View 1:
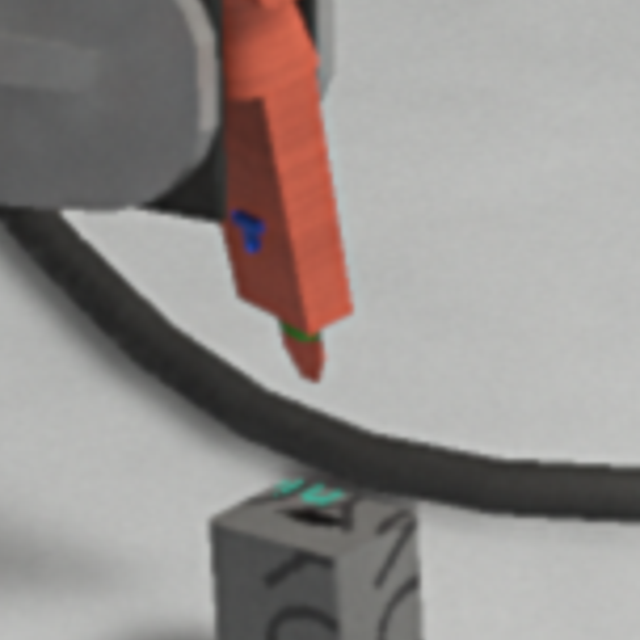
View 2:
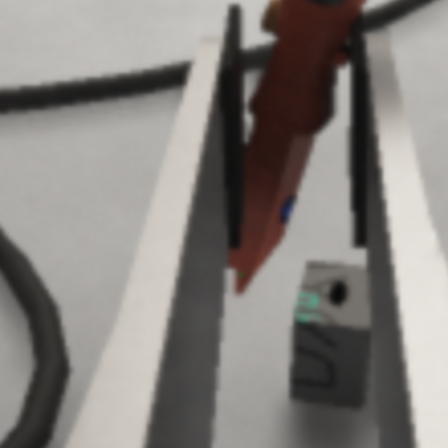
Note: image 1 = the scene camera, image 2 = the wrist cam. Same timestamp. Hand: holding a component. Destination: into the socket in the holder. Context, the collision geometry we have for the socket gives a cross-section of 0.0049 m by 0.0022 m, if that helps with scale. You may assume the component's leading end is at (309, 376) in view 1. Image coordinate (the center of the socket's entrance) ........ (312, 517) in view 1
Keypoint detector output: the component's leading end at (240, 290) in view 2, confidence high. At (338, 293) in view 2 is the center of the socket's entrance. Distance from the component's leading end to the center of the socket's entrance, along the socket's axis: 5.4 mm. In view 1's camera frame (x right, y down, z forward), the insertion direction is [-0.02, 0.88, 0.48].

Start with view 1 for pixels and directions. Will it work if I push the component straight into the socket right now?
Not yet. Swing the component's upper end 7 degrees right and 9 degrees to the far side, pivoting on its leading end. Turn it 13 degrees counterclockwise, as seen from its upper end. Move the component 0.0136 m to the near side. Then guide it straight in.
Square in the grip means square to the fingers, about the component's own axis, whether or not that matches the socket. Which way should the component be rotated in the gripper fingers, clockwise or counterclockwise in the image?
Counterclockwise
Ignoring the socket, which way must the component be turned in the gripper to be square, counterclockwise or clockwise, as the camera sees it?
It must be turned counterclockwise in the gripper.
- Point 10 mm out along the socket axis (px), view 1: (305, 387)
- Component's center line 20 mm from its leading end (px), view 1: (261, 135)
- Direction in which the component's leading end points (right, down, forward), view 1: [0.07, 0.78, 0.62]
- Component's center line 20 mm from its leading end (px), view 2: (279, 152)
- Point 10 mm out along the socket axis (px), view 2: (343, 228)
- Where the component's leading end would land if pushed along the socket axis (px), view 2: (239, 325)
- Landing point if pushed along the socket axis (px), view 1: (313, 445)
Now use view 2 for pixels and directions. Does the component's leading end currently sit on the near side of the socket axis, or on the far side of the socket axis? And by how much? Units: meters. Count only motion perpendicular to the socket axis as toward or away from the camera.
0.0072 m to the near side
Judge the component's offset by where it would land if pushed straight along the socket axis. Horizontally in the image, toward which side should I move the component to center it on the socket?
The right.
